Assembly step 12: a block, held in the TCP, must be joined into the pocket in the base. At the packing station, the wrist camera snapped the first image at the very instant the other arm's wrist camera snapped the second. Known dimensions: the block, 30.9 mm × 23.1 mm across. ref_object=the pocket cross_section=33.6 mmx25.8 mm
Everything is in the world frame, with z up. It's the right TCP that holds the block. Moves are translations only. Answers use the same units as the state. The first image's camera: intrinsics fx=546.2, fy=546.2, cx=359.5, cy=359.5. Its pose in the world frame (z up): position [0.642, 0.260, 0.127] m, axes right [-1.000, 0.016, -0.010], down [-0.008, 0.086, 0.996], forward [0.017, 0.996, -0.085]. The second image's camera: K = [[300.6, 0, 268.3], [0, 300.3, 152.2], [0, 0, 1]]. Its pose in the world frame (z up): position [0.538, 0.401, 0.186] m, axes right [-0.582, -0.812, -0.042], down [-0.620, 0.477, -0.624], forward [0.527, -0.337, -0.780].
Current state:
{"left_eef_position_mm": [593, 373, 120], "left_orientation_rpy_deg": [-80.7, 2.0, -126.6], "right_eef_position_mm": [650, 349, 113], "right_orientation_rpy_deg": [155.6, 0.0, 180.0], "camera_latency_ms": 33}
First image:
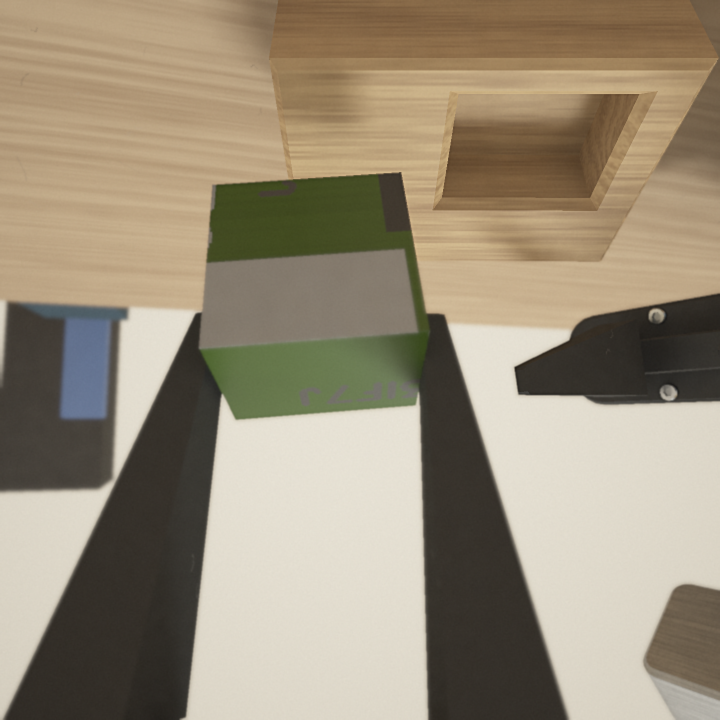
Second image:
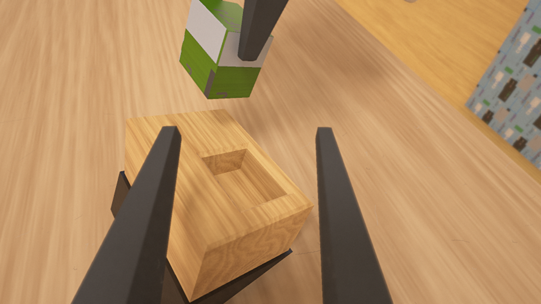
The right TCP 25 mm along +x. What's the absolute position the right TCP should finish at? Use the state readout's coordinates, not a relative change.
[675, 349, 113]

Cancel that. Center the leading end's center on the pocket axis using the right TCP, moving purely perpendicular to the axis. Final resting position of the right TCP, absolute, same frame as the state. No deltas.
[607, 352, 114]
